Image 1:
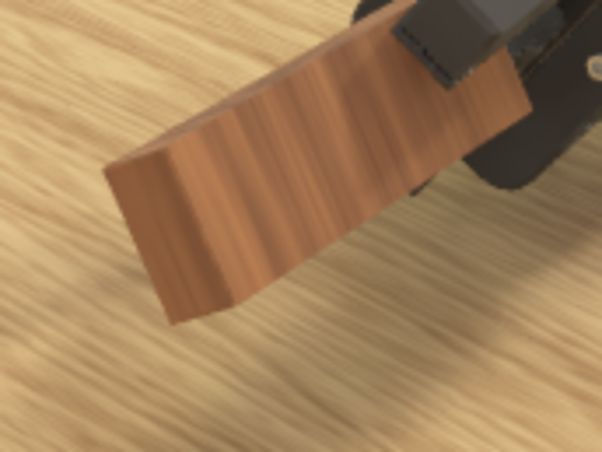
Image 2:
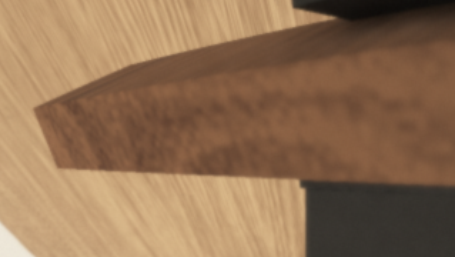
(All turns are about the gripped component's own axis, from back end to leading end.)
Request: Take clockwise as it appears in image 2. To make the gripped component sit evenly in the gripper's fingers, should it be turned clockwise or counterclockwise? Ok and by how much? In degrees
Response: 23 degrees clockwise
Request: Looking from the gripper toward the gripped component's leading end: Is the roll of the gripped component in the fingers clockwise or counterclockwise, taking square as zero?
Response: Counterclockwise
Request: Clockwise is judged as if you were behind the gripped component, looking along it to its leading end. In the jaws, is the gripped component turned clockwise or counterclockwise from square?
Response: Counterclockwise
